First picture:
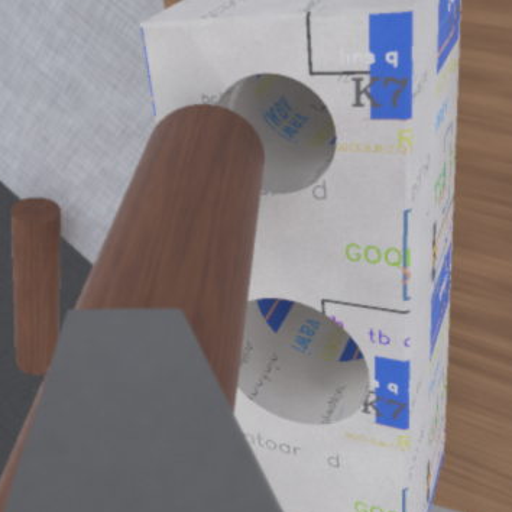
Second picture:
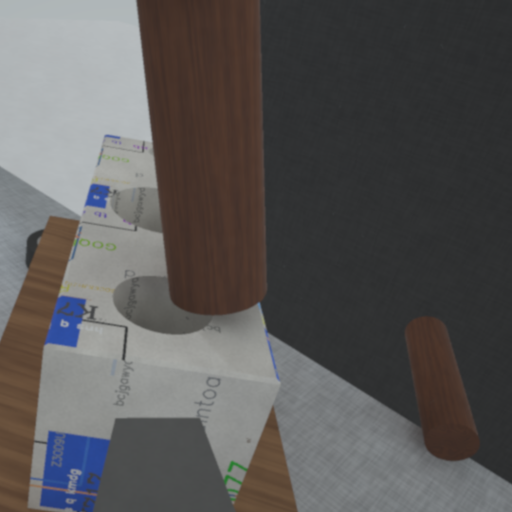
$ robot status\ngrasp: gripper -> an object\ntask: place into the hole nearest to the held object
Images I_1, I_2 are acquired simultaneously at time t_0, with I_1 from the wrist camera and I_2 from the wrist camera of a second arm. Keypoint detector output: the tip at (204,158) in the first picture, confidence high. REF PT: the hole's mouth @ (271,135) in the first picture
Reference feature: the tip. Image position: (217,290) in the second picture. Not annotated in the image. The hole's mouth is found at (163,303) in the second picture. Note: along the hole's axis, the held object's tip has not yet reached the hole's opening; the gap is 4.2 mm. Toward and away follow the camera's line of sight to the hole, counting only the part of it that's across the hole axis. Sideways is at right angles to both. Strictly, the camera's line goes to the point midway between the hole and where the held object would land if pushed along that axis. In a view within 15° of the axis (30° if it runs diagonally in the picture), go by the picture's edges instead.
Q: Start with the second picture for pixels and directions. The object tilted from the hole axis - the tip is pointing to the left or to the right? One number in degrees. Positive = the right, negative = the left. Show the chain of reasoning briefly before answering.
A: Tip at (217,290)
50 mm back along its center line: (205,113)
If it were straight, that would be at (266,118)
The difference has a component of 60.5 px to the left
At about 4.11 px/mm, that's 60.5 / 4.11 = 14.7 mm
Its rear end leans asin(14.7 / 50) = 17° that way, so its tip points to the right
Answer: 17
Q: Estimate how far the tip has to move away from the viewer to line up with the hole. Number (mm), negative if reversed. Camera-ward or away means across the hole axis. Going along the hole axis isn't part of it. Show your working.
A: The second picture: tip at (217,290), hole at (163,303)
The first picture: tip at (204,158), hole at (271,135)
Let g be the gap along the axis, d the offset away from the second picture's camera, and s the offset to the right in the second picture
s ≈ 14.1 mm
In the second picture it looks 7.0 mm out along the axis: 0.84 g + 0.54 d - 0.03 s = 7.0
In the first picture it looks -7.7 mm across the axis (right is positive): 0.56 d - 0.83 s = -7.7
Solving: g = 4.2 mm, d = 7.1 mm
Answer: -7.1
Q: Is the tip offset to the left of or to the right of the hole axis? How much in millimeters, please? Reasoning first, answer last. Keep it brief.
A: Tip at (217,290), hole at (163,303)
Gap along the axis ≈ 4.2 mm
Pushed straight in, it lands at (214,302)
Its miss has a component of 49.2 px to the right
Scale that way ≈ 3.5 px/mm
Offset = 49.2 / 3.5 = 14.1 mm
Answer: Right, 14.1 mm
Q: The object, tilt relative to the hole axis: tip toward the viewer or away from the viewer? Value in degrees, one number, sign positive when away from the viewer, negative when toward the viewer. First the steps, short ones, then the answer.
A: If it were straight, the object would be seen about 60° from end-on
It's seen about 61° from end-on
Its rear end leans 61 - 60 = 1° away from the viewer, so its tip points toward the viewer
Answer: -1
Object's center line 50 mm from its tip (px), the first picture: (169,286)
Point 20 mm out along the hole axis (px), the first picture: (237,171)
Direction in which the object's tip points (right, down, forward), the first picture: [0.25, -0.52, 0.81]
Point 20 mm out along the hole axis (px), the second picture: (177,241)
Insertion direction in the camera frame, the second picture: [-0.16, 0.84, 0.52]
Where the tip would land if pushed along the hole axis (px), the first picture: (211,151)
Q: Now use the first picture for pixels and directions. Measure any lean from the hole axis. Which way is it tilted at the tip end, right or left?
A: left
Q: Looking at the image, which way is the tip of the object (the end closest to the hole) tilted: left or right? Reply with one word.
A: left
